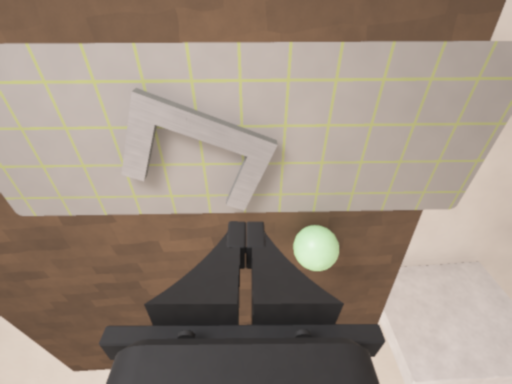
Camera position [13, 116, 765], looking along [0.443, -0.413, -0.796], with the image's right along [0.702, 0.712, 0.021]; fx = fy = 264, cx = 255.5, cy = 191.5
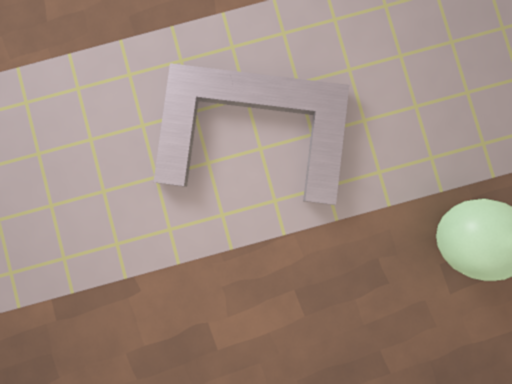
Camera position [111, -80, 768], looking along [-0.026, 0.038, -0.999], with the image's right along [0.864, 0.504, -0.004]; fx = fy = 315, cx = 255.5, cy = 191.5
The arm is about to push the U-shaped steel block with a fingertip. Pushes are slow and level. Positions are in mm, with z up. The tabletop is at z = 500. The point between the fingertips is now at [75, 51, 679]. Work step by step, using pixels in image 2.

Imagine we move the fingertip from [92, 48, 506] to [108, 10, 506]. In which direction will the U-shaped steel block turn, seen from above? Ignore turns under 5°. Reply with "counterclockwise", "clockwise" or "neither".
Center of mass: [253, 120]
Path: [313, 64] to [308, 112]
Looking along the push, its line passes 45 mm left of the center of mass.
Pushing on the left turns it clockwise.
Answer: clockwise
